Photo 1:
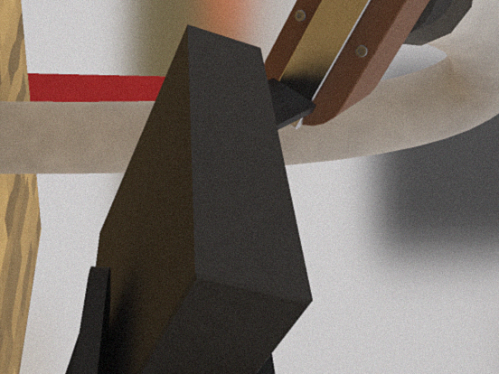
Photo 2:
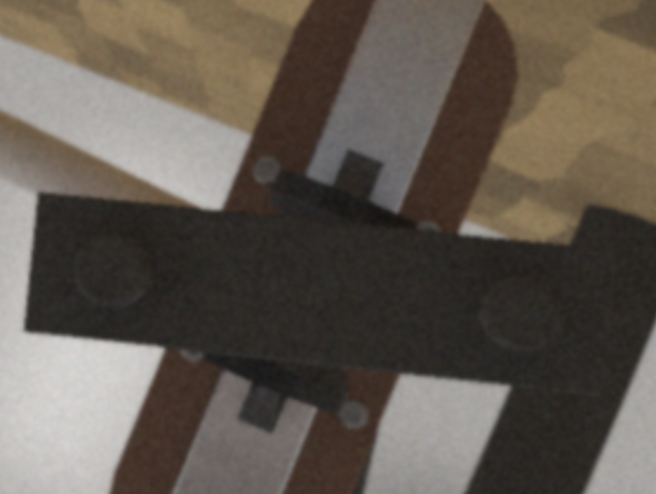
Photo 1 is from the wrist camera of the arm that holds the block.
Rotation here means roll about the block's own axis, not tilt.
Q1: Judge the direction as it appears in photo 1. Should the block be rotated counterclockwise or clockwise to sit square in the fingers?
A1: counterclockwise
